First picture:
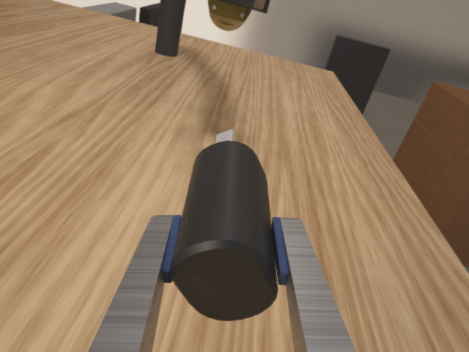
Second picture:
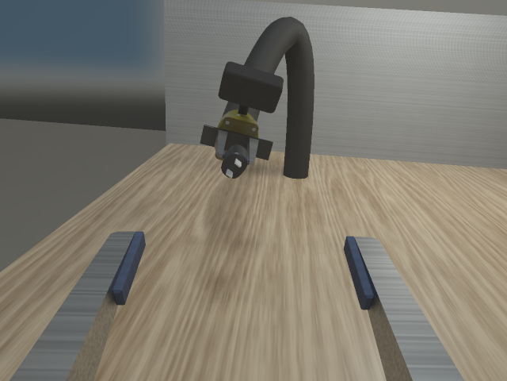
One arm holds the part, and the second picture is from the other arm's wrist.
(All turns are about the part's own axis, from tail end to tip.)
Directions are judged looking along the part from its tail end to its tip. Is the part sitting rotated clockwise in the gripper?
no
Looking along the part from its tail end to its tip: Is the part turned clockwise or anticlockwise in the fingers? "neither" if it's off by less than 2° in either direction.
anticlockwise
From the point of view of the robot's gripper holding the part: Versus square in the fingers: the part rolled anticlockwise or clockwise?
anticlockwise
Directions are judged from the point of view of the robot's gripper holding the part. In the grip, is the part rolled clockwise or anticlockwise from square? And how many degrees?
anticlockwise, 25°
